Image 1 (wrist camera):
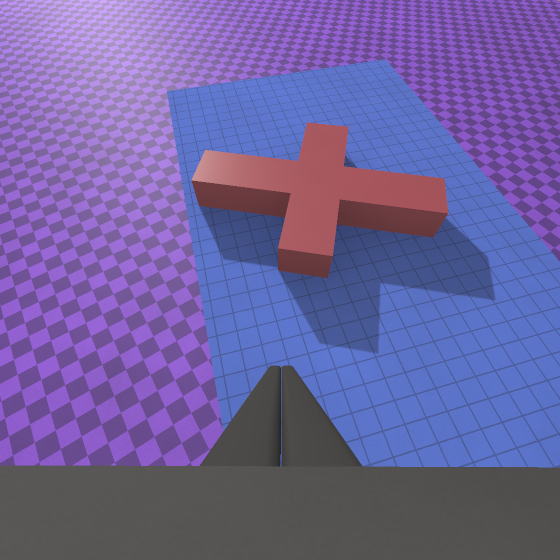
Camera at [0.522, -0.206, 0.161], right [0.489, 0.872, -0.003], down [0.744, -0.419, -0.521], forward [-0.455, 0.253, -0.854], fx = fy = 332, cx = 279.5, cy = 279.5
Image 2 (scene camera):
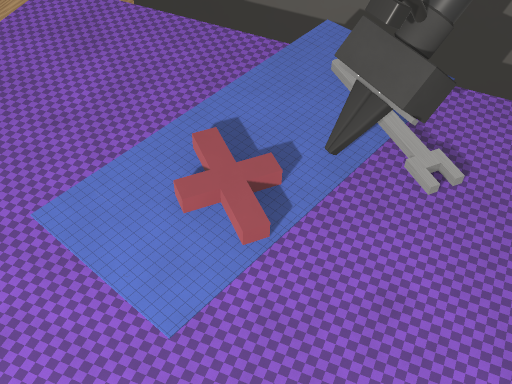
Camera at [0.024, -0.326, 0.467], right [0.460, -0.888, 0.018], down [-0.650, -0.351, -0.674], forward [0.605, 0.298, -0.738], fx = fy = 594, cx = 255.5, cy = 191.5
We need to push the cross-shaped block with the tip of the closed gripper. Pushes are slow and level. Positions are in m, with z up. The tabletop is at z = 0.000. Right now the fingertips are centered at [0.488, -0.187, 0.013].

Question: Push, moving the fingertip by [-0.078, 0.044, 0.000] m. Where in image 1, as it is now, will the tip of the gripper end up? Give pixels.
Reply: [281, 224]

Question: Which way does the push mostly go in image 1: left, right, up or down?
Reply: up

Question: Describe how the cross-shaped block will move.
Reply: It slides, and turns clockwise by about 10° (seen from above).

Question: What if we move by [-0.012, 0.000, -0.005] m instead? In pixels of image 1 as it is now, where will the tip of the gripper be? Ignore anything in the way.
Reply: [268, 359]

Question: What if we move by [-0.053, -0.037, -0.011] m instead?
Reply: [167, 329]

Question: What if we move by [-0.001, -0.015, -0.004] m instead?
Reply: [251, 396]

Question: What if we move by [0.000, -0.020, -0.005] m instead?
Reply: [241, 404]

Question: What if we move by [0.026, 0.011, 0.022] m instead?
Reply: [344, 409]

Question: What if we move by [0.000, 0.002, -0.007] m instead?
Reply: [284, 380]
